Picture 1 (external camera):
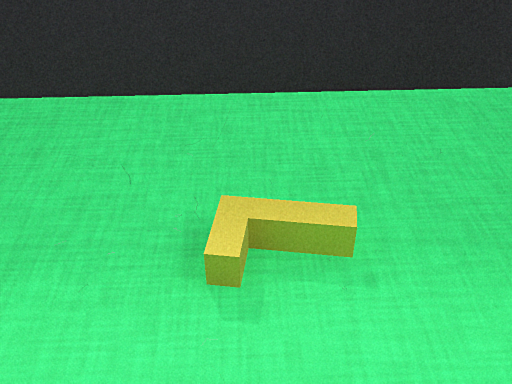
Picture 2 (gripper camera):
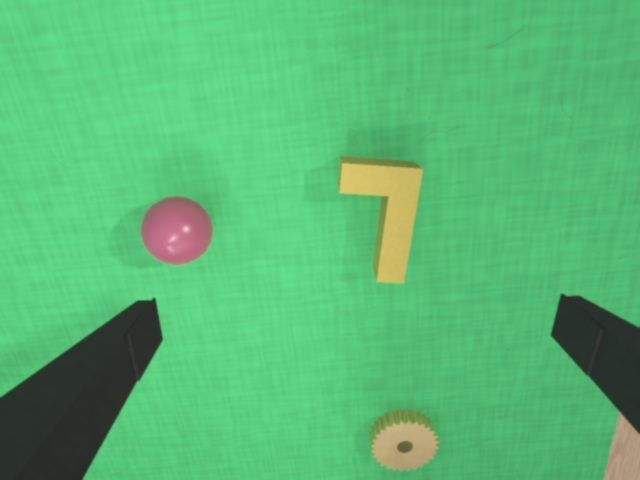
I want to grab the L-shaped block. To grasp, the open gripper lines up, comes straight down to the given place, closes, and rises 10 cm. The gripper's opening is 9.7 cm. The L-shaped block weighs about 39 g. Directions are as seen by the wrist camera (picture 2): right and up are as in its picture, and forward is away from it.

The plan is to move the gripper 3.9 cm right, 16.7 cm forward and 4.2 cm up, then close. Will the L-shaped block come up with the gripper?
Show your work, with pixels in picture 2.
Open fingertips: (320, 205) and (468, 204)
Their height above the table: 0.6 cm
Way in: clear.
The fingers overlap it by 1.7 cm from their tips.
Width at the pads: 1.8 cm
Once gripped, the pads press on it head-on.
Weight: about 39 g
Center of mass: (386, 209), 0.7 cm horizontally from the middle of where it's gripped
The pads can hold that.
Answer: Yes

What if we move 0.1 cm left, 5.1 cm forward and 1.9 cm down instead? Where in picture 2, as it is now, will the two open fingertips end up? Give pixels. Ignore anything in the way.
(212, 344) and (473, 341)

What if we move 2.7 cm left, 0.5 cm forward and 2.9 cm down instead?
(64, 426) and (440, 421)
